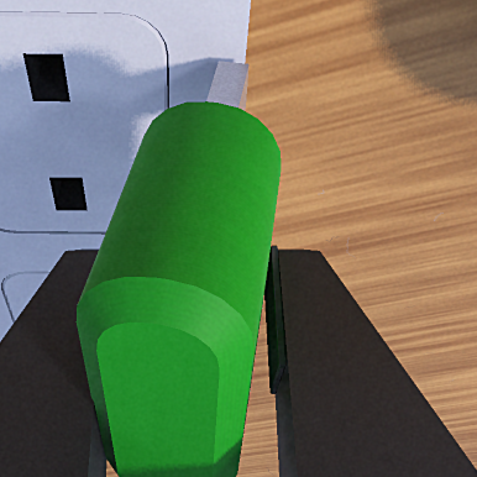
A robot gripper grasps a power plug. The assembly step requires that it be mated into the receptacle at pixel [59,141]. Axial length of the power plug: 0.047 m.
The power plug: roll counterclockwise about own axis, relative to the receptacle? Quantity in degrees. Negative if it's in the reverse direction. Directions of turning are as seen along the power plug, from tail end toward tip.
1.0
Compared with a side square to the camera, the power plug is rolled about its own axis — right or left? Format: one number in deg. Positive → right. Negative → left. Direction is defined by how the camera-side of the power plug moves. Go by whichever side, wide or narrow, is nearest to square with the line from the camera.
-8.4
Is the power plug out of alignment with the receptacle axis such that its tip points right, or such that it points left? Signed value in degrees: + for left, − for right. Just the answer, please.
-10.9
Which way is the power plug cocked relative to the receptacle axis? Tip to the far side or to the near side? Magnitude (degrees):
far side, 3.4 degrees
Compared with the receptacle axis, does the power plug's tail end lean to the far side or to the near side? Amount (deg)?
near side, 3.4 degrees
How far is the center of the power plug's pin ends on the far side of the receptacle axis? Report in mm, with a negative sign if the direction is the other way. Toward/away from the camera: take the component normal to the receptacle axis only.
-3.4
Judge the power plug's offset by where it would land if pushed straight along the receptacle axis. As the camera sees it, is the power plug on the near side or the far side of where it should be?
the near side
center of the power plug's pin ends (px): (229, 149)
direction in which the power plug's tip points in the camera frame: [0.18, -0.74, 0.65]
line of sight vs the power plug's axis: 36.8 degrees
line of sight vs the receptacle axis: 41.5 degrees
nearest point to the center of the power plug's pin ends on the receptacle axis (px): (57, 152)
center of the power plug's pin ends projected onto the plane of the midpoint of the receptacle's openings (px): (228, 138)
